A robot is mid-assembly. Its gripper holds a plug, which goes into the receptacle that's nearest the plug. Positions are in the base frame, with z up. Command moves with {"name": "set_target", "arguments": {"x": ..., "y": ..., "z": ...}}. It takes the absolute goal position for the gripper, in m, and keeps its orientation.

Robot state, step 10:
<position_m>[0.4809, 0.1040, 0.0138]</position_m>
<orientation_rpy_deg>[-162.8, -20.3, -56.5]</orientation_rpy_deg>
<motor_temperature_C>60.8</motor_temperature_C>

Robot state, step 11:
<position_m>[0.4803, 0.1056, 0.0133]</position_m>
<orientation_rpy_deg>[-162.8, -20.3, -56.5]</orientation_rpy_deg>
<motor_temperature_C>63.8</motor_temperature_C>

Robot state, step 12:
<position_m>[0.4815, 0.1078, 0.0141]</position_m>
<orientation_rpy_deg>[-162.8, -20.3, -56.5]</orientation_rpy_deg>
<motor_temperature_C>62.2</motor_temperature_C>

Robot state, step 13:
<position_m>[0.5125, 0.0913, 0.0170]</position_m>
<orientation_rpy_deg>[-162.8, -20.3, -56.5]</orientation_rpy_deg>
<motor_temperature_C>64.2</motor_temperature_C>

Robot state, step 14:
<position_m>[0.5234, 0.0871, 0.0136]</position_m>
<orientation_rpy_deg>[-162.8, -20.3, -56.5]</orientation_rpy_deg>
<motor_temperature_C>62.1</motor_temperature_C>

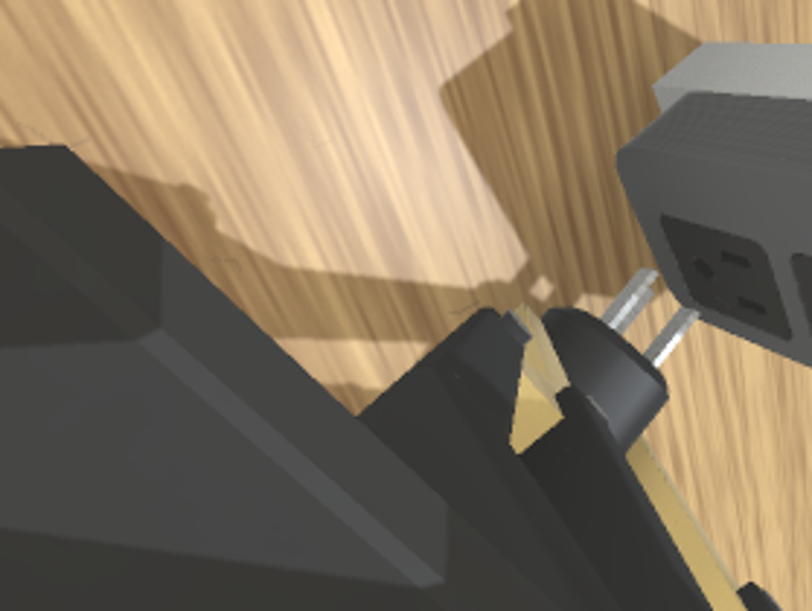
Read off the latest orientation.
[-162.8, -20.3, -56.5]
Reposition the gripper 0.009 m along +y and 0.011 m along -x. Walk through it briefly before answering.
Now at [0.5234, 0.0871, 0.0136]
Move by [-0.0110, 0.0090, 0.0000]
x: 0.5234 - 0.0110 = 0.5124
y: 0.0871 + 0.0090 = 0.0961
z: 0.0136 + 0.0000 = 0.0136
Final answer: {"name": "set_target", "arguments": {"x": 0.5124, "y": 0.0961, "z": 0.0136}}
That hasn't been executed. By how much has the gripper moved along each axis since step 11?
[0.0431, -0.0185, 0.0003]
